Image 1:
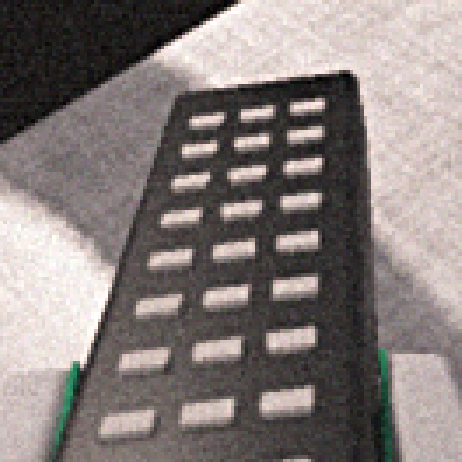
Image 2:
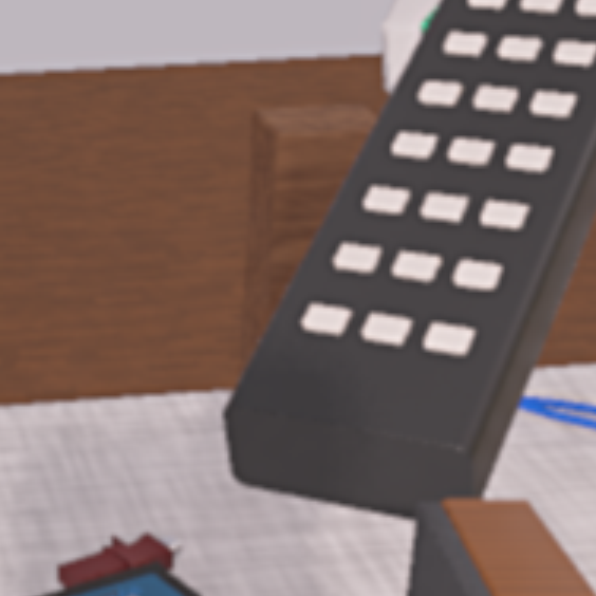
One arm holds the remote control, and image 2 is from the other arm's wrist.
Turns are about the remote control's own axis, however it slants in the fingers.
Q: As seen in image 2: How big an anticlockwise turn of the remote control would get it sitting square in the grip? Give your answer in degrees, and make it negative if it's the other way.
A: 7
